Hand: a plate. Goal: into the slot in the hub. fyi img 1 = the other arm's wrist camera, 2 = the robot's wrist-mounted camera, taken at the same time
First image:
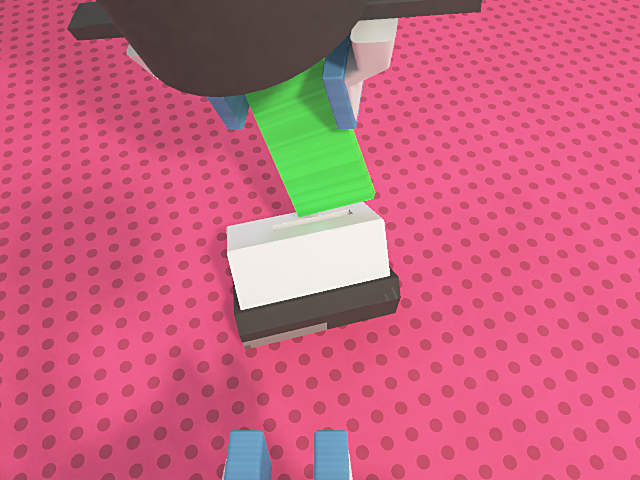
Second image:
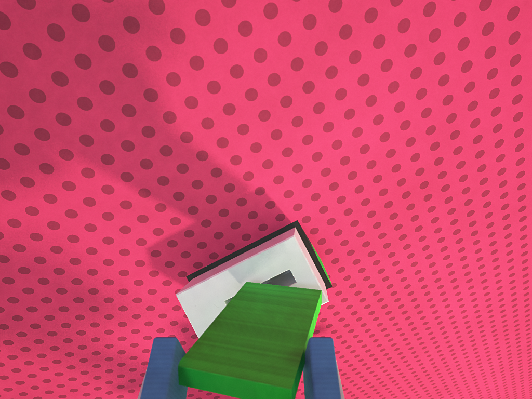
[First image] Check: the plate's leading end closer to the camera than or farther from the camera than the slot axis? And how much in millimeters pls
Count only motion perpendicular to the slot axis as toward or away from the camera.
Closer, 1.6 mm
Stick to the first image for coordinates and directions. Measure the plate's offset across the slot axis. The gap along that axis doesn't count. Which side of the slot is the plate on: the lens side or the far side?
the lens side
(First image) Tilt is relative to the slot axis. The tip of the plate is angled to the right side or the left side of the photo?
It is angled to the right side.
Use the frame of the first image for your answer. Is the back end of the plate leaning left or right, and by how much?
Left, 13°
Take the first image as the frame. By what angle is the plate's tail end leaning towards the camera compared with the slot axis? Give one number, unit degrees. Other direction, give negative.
4
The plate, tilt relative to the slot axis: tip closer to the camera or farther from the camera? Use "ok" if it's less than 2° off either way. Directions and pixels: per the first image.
Farther
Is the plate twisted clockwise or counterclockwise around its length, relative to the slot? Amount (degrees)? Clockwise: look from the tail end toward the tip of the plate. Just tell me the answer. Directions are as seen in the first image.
Clockwise, 28°
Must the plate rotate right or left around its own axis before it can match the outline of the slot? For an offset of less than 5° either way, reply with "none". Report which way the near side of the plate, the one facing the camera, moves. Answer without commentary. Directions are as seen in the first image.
Right
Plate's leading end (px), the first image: (336, 205)
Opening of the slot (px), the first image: (312, 219)
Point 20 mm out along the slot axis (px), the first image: (305, 175)
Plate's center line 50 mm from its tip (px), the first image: (291, 92)
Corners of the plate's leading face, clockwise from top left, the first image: (302, 211), (375, 192), (373, 199), (298, 217)
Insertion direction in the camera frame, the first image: [0.15, 0.92, 0.35]
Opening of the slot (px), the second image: (259, 291)
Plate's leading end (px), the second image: (282, 292)
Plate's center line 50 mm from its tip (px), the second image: (243, 364)
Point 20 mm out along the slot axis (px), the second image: (253, 308)
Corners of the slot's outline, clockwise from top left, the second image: (224, 301), (289, 269), (296, 282), (230, 313)
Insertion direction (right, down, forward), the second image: [0.11, -0.06, 0.99]
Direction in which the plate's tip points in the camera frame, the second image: [0.29, -0.18, 0.94]
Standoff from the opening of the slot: 5.1 mm
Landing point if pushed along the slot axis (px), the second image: (283, 288)
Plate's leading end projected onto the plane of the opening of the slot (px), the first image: (338, 216)
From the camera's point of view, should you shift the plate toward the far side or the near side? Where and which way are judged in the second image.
The far side
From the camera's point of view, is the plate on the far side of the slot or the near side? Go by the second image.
The near side
